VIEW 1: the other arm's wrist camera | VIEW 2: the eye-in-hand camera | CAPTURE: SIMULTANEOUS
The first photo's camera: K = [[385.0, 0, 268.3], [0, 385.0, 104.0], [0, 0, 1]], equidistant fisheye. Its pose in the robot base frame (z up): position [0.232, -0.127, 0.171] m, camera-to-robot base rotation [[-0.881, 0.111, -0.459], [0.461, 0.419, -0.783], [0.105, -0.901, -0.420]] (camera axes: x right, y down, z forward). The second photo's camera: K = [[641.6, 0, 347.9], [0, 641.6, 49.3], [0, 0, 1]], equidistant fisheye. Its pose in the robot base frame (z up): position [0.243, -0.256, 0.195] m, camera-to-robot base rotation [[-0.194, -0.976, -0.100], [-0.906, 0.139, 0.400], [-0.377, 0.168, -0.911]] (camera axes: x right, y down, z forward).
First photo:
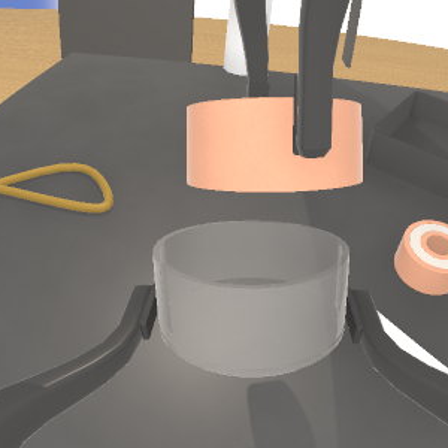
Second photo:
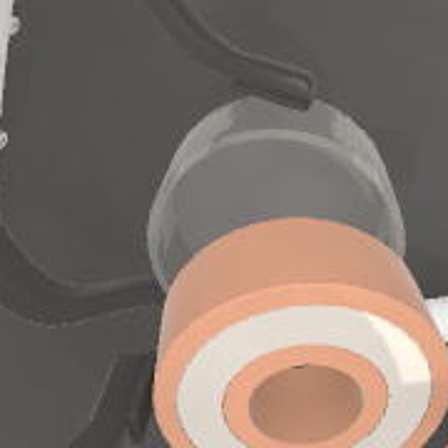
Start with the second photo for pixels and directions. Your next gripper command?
Tilt the grasped bearing's back end 5° to the left, pivoting on its leading end. Move the grasped bearing 3.5 mm to the left and 7.2 mm nearer to the camera. Then guide it straight in.

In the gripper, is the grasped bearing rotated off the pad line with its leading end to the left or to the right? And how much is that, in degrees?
7° left
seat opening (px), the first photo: [251, 246]
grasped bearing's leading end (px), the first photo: [274, 181]
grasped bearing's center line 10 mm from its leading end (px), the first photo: [274, 144]
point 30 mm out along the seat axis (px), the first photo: [250, 133]
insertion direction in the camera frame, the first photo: [0.00, 1.00, -0.02]
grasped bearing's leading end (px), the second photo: [293, 331]
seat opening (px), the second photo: [275, 250]
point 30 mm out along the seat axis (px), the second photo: [272, 345]
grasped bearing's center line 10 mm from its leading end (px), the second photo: [299, 367]
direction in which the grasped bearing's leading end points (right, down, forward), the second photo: [-0.17, -0.22, 0.96]
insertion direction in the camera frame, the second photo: [-0.08, -0.21, 0.97]
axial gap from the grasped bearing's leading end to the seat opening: 16.8 mm
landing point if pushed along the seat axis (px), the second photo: [293, 281]
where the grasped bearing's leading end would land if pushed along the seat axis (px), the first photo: [274, 240]
